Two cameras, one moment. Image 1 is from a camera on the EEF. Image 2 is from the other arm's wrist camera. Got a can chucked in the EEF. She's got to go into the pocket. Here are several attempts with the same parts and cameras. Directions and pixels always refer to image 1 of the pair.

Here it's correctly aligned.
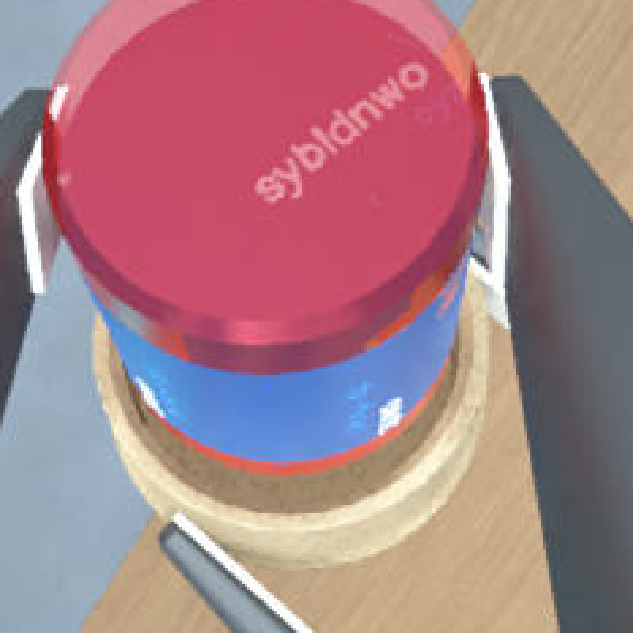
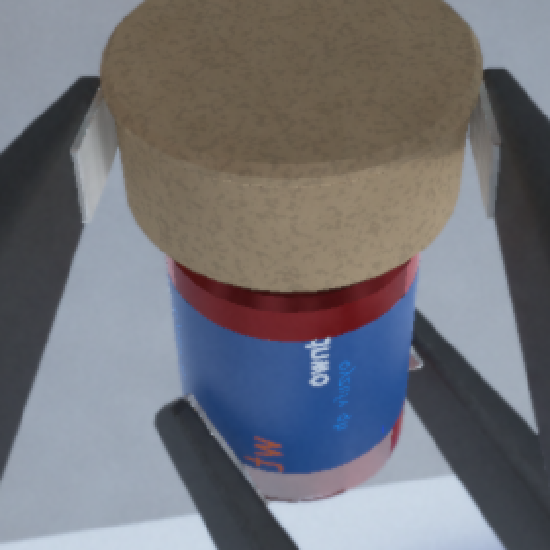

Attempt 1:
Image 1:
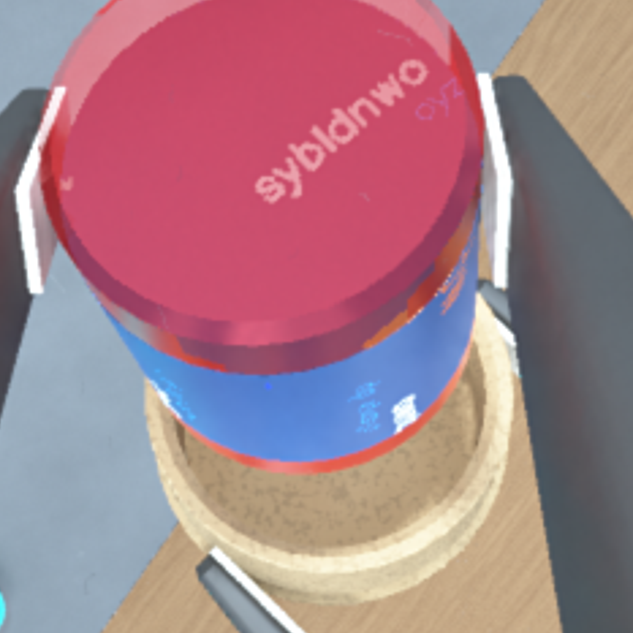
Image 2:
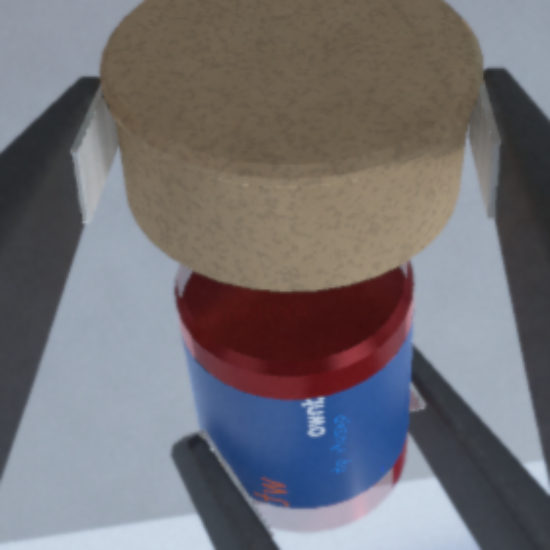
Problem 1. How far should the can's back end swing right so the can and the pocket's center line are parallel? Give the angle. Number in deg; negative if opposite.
3
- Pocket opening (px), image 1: (327, 388)
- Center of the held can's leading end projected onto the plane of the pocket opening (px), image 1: (311, 373)

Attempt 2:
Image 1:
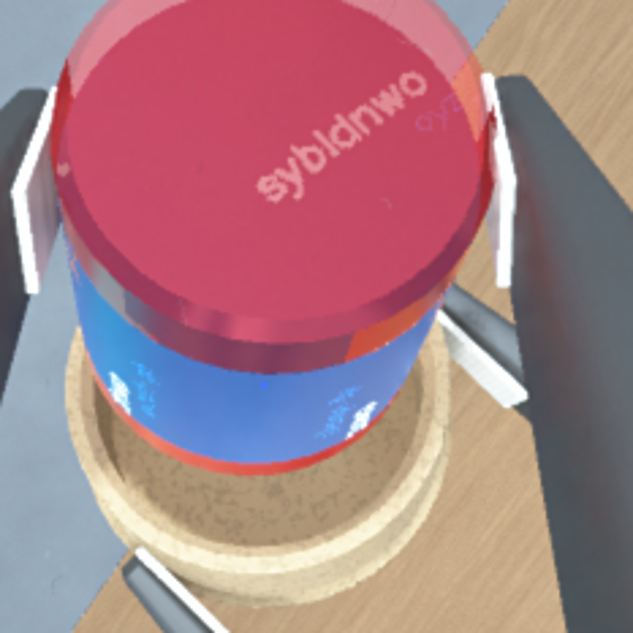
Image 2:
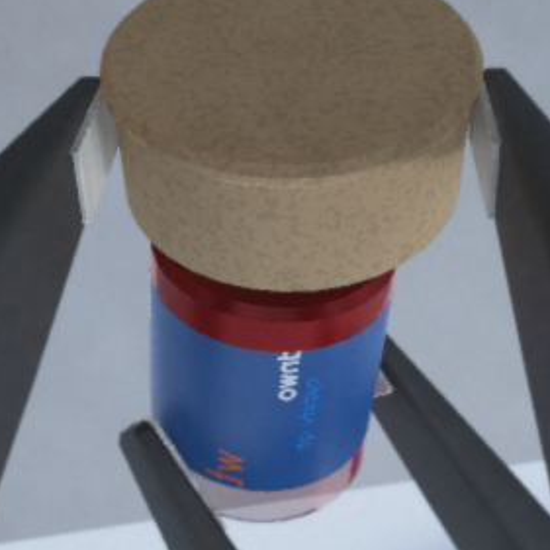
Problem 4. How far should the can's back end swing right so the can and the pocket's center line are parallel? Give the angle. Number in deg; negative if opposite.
-6
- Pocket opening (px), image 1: (256, 379)
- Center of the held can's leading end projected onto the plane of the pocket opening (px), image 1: (256, 351)

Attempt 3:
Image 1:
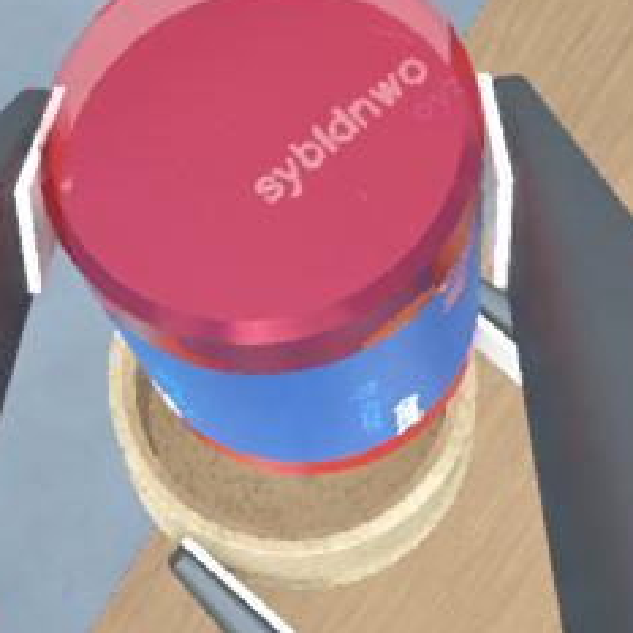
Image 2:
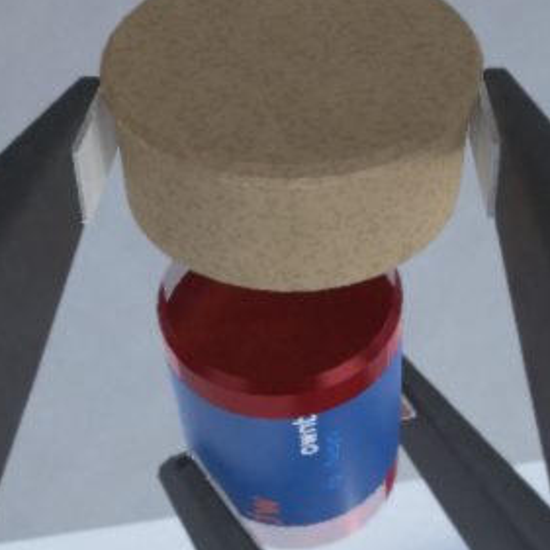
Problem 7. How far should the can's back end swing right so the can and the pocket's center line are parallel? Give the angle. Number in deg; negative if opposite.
4
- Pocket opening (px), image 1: (290, 371)
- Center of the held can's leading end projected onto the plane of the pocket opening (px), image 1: (314, 369)

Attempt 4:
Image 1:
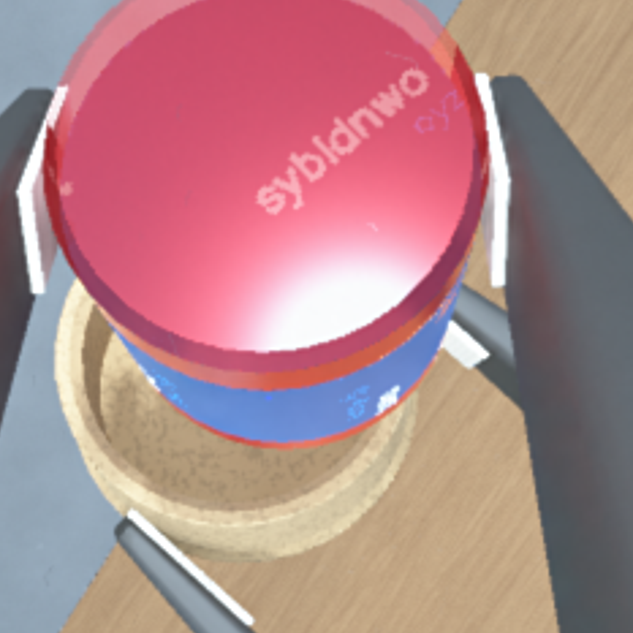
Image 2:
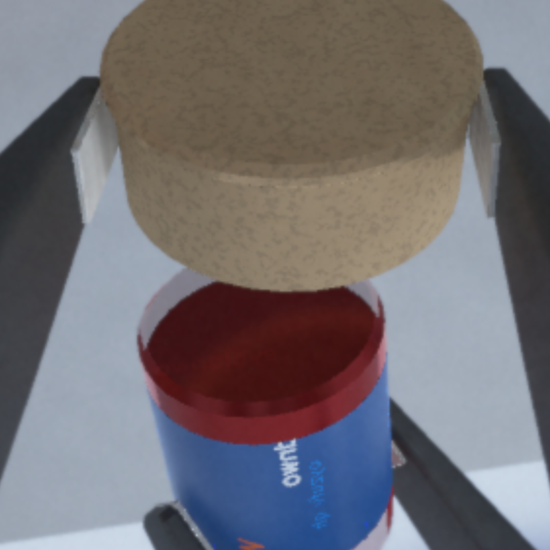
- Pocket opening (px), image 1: (233, 347)
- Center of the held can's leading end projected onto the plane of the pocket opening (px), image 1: (293, 349)
